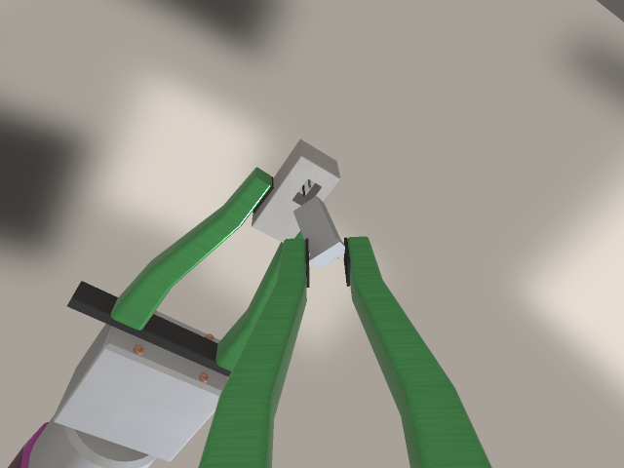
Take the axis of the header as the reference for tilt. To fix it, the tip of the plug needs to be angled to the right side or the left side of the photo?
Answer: It needs to be angled to the right side.
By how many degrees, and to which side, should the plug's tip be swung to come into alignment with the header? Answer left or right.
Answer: 14 degrees, right
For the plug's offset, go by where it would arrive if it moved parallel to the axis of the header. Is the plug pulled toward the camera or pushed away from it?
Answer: pushed
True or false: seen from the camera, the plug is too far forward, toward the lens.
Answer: False
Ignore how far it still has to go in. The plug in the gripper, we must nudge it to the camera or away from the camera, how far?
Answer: To the camera, 3 mm.
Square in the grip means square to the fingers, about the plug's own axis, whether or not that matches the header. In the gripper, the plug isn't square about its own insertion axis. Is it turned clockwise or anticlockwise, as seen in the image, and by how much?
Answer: anticlockwise, 30°
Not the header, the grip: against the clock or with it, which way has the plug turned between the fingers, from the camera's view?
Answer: against
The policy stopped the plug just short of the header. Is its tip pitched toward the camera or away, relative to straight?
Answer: Its tip is pitched toward the camera.
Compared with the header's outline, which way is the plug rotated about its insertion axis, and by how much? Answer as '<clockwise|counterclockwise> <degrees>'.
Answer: clockwise 23
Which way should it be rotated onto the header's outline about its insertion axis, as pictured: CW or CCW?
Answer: CCW
